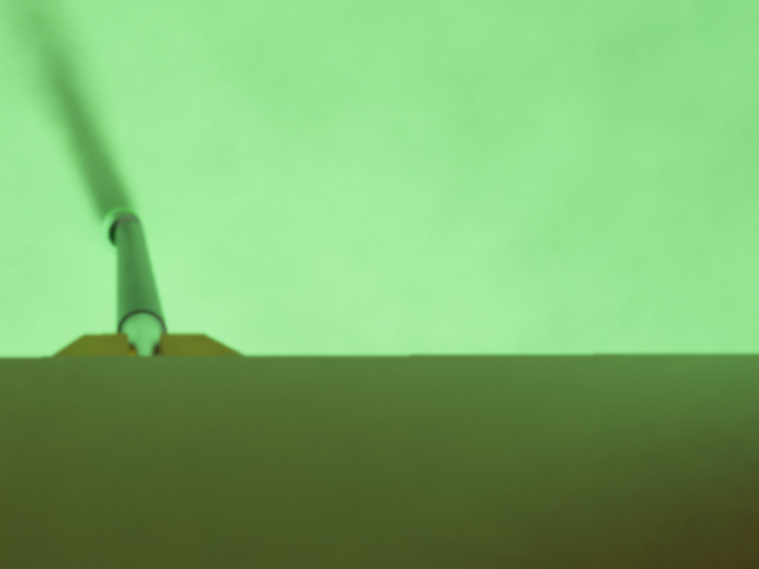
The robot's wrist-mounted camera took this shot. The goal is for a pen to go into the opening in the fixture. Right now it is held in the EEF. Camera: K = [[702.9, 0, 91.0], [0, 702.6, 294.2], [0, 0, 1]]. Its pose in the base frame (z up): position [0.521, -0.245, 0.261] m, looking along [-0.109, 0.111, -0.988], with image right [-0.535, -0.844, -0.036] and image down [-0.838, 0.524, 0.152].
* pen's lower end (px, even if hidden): [129, 228]
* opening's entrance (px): [123, 234]
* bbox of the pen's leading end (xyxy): [119, 217, 139, 238]
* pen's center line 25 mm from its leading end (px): [131, 241]
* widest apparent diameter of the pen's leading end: 21 px
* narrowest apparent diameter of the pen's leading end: 20 px
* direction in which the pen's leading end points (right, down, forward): [0.03, -0.25, 0.97]
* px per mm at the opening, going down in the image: 3.1
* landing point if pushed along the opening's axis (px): [129, 228]

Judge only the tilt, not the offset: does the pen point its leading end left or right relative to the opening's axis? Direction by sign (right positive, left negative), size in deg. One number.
0

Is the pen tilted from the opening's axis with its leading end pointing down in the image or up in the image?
up

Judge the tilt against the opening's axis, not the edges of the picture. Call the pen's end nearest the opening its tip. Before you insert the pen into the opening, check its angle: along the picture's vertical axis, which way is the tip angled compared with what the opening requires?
Up

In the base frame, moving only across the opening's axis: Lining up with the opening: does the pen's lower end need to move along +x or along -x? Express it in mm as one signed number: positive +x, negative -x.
-0.6

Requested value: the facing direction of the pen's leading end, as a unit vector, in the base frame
[0.09, -0.05, -1.00]

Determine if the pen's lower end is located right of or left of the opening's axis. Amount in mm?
2.0 mm right

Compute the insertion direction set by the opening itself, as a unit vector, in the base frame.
[0.00, 0.00, -1.00]

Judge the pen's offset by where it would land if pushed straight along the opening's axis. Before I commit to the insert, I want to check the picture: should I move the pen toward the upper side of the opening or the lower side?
Move it toward the lower side in the picture.
